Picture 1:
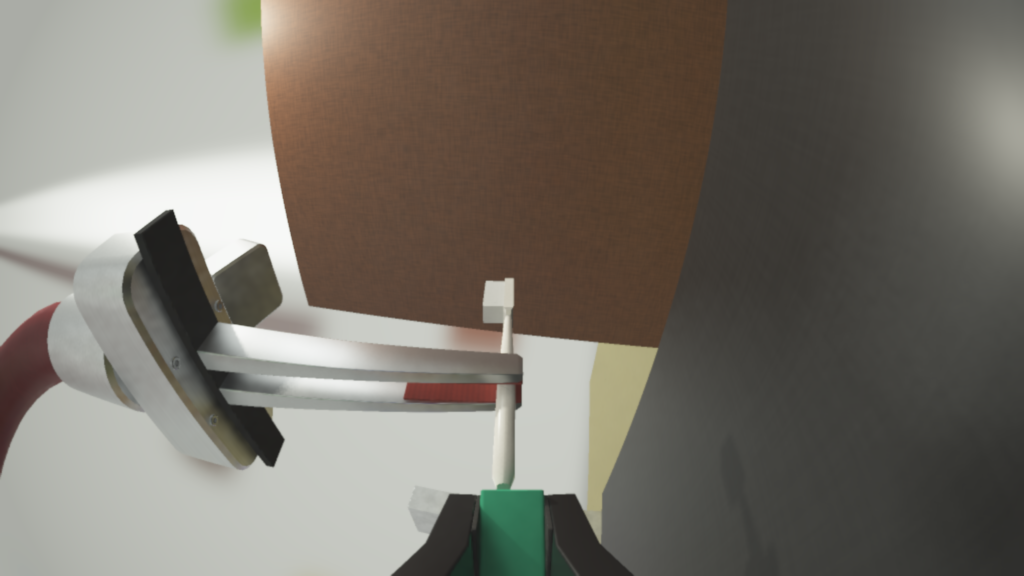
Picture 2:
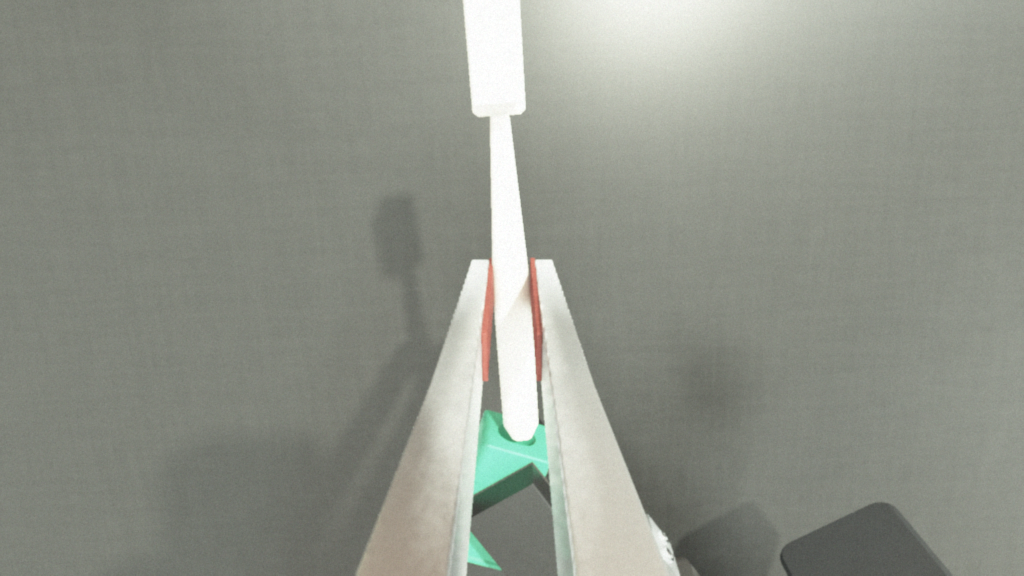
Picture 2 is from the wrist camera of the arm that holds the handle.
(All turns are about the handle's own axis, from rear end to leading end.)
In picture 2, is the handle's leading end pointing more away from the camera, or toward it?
Away
